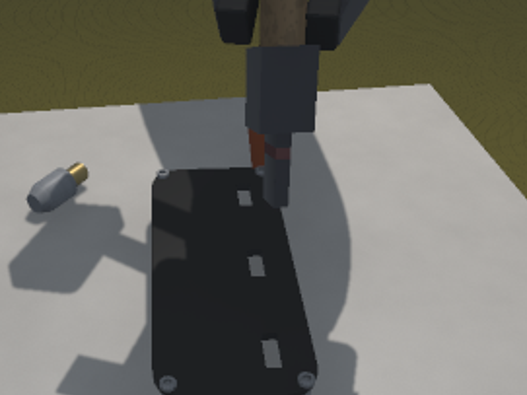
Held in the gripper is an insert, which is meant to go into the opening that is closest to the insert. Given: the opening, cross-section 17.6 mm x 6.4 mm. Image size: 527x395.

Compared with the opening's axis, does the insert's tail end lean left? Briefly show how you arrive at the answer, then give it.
Bottom at (275, 202)
50 mm back along its center line: (282, 7)
If it were straight, that would be at (297, 19)
The difference has a component of 17.7 px left
At about 4.03 px/mm, that's 17.7 / 4.03 = 4.4 mm
Its tail end leans asin(4.4 / 50) = 5° that way, so its bottom points right
Final answer: yes

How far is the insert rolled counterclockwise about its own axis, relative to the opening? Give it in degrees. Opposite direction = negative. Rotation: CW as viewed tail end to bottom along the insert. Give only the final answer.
3

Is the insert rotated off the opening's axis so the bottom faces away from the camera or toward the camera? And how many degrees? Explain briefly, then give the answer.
If it were straight, the insert would be seen about 57° from end-on
It's seen about 78° from end-on
Its tail end leans 78 - 57 = 21° away from the camera, so its bottom points toward the camera
Final answer: toward, 21 deg

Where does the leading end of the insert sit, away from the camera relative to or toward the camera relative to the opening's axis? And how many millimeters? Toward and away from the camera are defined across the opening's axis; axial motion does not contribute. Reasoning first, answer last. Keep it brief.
Bottom at (275, 202), opening at (272, 350)
Gap along the axis ≈ 58.5 mm
Pushed straight in, it lands at (258, 340)
Its miss has a component of 7.6 px away from the camera
Scale that way ≈ 1.94 px/mm
Offset = 7.6 / 1.94 = 3.9 mm
Final answer: away, 3.9 mm

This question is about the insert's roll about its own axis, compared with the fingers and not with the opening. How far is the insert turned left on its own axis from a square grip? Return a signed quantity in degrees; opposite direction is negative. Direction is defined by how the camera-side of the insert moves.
-21

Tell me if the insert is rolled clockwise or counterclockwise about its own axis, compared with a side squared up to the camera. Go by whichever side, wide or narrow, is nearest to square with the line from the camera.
counterclockwise

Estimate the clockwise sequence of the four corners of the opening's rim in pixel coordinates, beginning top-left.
(260, 333), (277, 332), (284, 367), (266, 368)

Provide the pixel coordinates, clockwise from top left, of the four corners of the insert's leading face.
(263, 197), (276, 196), (287, 207), (273, 208)

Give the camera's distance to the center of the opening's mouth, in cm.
23.3 cm

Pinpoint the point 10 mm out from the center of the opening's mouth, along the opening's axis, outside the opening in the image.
(275, 330)
